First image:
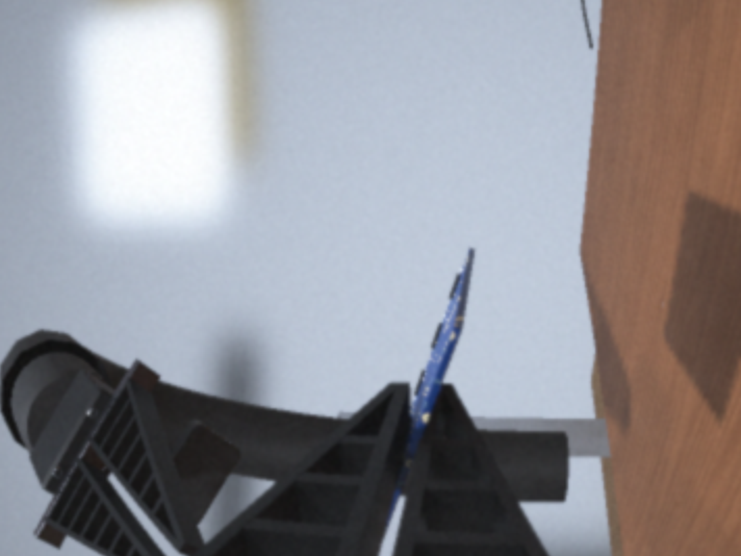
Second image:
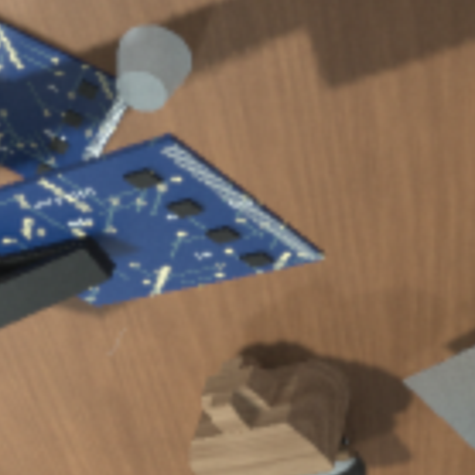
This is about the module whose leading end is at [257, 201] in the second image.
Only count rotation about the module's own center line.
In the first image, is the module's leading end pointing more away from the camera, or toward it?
Away

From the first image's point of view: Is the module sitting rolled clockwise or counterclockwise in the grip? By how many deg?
Clockwise, 19°

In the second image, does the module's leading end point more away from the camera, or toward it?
Toward
